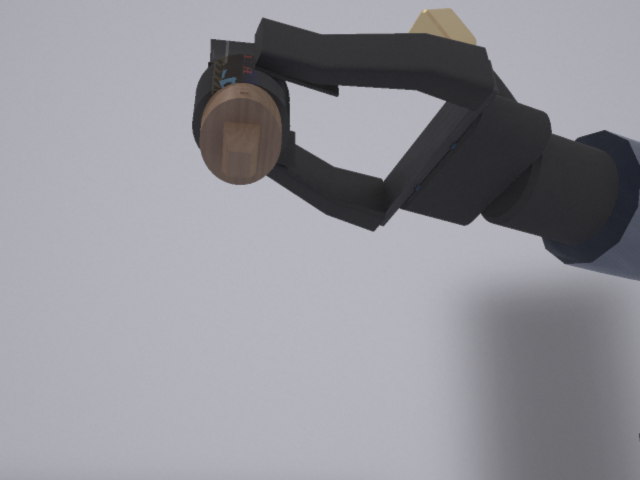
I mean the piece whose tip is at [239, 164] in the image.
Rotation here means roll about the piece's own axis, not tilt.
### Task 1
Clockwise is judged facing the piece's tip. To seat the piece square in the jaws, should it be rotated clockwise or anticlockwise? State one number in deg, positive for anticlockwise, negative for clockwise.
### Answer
-15
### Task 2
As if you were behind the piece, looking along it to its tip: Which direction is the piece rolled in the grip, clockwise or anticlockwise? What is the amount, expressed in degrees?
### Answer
15 degrees clockwise
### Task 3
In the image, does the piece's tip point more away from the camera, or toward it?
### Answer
toward
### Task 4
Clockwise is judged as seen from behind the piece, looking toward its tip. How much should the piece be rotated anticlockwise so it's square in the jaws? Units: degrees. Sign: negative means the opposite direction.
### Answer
15
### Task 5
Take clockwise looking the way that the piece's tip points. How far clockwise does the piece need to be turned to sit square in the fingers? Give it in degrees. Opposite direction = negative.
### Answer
-15
